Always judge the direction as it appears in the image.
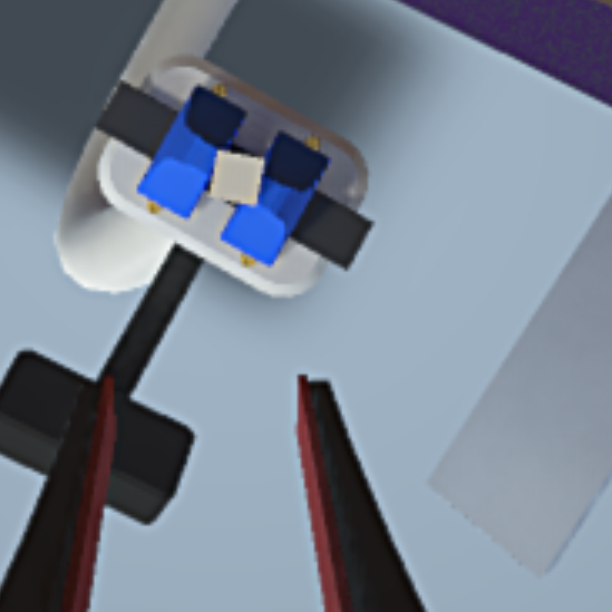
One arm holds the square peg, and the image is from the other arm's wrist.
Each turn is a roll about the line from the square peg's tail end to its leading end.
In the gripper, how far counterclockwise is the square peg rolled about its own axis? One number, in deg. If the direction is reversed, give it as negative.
+19
